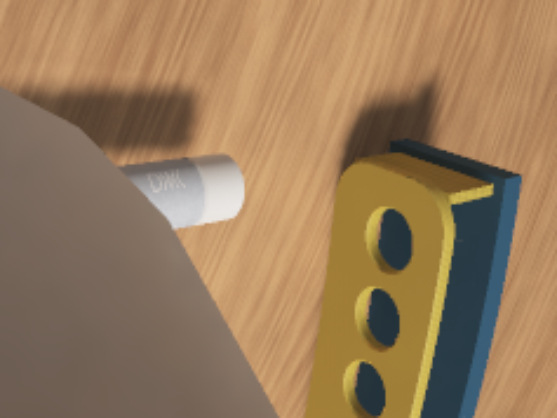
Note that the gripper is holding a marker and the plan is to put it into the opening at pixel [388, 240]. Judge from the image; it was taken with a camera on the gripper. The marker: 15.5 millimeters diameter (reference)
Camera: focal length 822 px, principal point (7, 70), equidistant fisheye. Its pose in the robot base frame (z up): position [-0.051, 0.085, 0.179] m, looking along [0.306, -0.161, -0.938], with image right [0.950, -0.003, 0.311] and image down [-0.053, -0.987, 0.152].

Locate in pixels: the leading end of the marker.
(226, 185)
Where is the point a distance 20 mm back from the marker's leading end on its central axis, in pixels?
(155, 196)
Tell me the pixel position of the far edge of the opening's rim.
(367, 243)
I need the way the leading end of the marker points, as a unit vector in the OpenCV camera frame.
[0.92, -0.05, 0.40]
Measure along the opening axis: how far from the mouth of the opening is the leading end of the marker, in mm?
56 mm
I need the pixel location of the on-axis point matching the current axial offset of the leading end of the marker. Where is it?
(219, 277)
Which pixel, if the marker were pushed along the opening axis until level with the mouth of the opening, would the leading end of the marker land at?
(398, 159)
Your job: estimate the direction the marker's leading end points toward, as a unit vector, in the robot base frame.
[0.99, -0.02, -0.10]
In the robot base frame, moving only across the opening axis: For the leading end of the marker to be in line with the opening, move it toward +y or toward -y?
-y
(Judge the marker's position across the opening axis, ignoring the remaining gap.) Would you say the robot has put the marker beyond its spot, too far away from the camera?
No
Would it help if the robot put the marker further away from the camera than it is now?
Yes
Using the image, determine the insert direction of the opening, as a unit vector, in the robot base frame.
[1.00, 0.00, 0.00]
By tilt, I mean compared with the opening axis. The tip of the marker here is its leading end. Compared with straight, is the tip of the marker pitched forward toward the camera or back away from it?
The tip is pitched back away from the camera.
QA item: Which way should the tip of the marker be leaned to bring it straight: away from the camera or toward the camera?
The tip should be leaned 5.6° toward the camera.
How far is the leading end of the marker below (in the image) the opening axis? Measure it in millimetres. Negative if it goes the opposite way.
-21
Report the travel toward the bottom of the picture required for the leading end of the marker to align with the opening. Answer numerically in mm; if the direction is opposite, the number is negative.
+21
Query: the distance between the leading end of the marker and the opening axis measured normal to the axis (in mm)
23 mm
